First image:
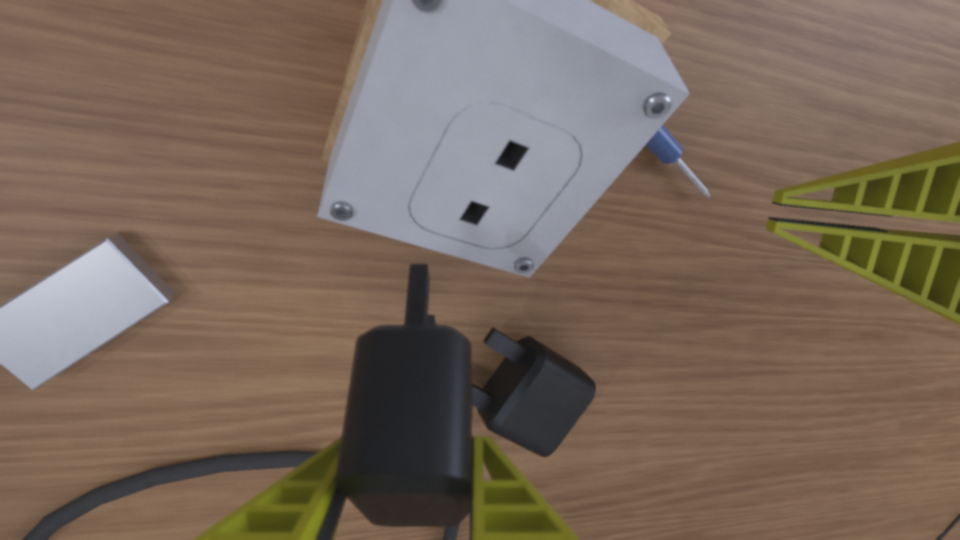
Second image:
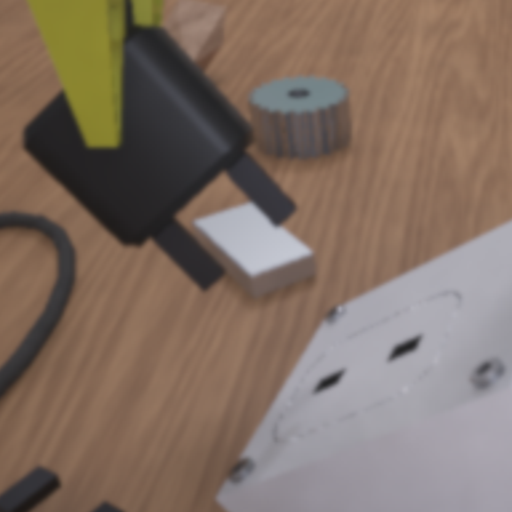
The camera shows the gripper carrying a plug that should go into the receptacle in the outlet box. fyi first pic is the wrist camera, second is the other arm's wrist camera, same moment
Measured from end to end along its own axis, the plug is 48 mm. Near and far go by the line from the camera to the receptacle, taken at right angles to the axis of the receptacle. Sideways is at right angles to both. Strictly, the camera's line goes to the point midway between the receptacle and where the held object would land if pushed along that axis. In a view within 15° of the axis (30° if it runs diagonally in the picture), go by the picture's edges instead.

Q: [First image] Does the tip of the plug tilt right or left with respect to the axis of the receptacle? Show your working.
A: Tip at (424, 296)
30 mm back along its center line: (415, 418)
If it were straight, that would be at (421, 413)
The difference has a component of 7.2 px left
At about 4.85 px/mm, that's 7.2 / 4.85 = 1.5 mm
Its back end leans asin(1.5 / 30) = 3° that way, so its tip points right
Answer: Right

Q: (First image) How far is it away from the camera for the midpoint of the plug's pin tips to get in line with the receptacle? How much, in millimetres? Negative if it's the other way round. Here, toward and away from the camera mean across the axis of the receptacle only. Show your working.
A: The first image: tip at (424, 296), receptacle at (492, 186)
The second image: tip at (251, 250), receptacle at (365, 365)
Let g be the gap along the axis, d the offset away from the first image's camera, and s the offset to the right in the first image
s ≈ -18.3 mm
In the first image it looks 24.6 mm out along the axis: 0.65 g + 0.75 d + 0.07 s = 24.6
In the second image it looks 36.1 mm out along the axis: 0.94 g + 0.07 d - 0.34 s = 36.1
Solving: g = 31.2 mm, d = 7.4 mm
Answer: -7.4

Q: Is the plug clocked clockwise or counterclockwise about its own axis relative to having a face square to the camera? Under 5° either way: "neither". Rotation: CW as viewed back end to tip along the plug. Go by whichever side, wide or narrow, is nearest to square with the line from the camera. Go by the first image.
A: Counterclockwise

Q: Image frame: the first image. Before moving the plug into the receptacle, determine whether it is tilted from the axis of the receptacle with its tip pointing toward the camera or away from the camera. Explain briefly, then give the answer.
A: If it were straight, the plug would be seen about 53° from end-on
It's seen about 58° from end-on
Its back end leans 58 - 53 = 5° away from the camera, so its tip points toward the camera
Answer: Toward

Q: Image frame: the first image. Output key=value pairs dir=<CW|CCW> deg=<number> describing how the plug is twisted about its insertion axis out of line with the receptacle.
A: dir=CCW deg=26

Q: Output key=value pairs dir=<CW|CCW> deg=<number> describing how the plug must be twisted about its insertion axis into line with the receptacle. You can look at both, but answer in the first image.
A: dir=CW deg=26

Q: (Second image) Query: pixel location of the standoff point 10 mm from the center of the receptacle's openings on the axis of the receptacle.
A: (337, 331)

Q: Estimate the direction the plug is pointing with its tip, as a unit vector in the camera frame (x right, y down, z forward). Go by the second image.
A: [0.64, 0.70, 0.32]

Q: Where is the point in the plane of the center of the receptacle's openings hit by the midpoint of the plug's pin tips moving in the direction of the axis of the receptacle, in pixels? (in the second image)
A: (336, 352)

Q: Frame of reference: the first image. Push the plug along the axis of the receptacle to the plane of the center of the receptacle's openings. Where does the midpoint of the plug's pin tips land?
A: (426, 208)
